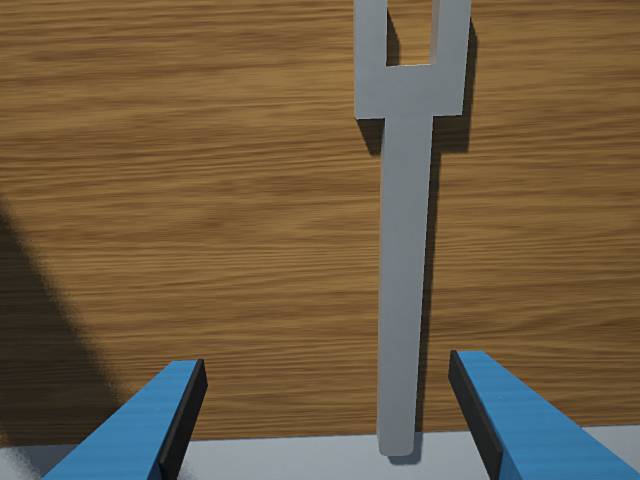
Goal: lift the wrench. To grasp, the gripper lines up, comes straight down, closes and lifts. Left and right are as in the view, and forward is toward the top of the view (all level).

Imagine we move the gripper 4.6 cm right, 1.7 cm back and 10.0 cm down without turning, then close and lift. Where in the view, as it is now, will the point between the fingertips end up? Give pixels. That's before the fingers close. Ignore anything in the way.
(418, 260)

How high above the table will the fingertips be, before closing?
2.3 cm

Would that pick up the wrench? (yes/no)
no

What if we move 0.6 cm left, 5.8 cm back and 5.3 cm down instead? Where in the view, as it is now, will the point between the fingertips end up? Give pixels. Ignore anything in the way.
(309, 396)
